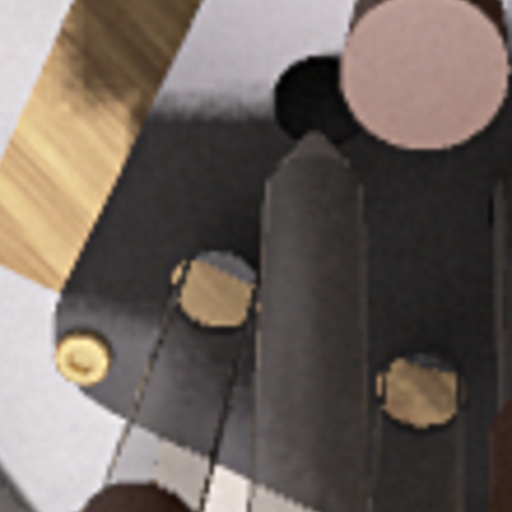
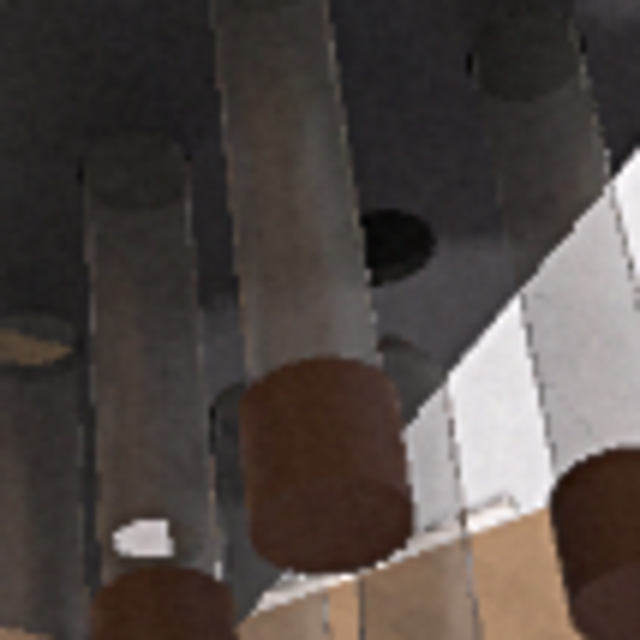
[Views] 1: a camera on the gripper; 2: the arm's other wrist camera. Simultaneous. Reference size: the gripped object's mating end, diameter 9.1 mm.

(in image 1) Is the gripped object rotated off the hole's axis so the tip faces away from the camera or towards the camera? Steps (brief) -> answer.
Tip at [315, 141]
30 mm back along its center line: [310, 359]
If it were straight, that would be at [283, 274]
The difference has a component of 83.2 px away from the camera
At about 11.01 px/mm, that's 83.2 / 11.01 = 7.6 mm
Its tail end leans asin(7.6 / 30) = 15° that way, so its tip points towards the camera
So: towards
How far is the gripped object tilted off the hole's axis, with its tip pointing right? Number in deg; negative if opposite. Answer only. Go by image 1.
-7
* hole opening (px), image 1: [320, 102]
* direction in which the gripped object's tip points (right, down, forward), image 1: [0.09, -0.64, 0.77]
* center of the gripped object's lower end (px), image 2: [391, 342]
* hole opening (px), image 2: [381, 248]
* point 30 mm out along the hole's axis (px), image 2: [420, 506]
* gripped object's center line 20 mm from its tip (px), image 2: [404, 474]
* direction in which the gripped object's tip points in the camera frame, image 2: [0.00, -0.62, 0.79]
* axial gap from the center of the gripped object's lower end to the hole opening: 11.5 mm
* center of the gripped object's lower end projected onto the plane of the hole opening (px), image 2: [377, 249]
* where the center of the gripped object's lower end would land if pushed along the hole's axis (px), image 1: [324, 101]
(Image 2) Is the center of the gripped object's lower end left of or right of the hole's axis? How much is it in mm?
0.4 mm left
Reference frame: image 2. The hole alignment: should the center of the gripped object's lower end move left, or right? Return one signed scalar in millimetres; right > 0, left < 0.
0.4
